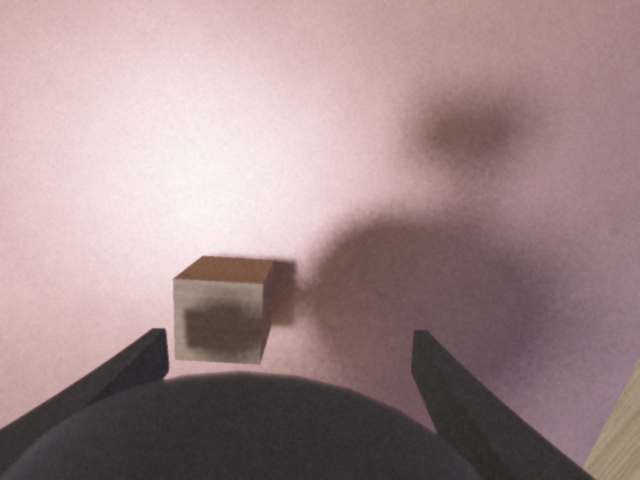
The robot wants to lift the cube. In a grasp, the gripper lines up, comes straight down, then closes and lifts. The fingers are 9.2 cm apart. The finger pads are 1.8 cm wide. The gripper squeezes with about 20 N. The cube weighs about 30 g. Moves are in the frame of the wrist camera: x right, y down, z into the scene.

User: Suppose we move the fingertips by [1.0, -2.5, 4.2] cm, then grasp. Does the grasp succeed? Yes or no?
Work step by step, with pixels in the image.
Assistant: Open fingertips: [225, 271] and [410, 272]
Their height above the table: 0.6 cm
Way in: a finger hits the cube at [207, 309].
Answer: No

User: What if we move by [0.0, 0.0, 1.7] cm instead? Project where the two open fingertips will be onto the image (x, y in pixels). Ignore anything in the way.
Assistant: [185, 336] and [401, 337]

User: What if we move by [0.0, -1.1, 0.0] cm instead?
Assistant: [168, 318] and [412, 320]

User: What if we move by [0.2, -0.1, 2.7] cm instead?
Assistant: [197, 328] and [399, 329]

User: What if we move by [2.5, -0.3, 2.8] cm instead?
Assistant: [248, 322] and [449, 324]
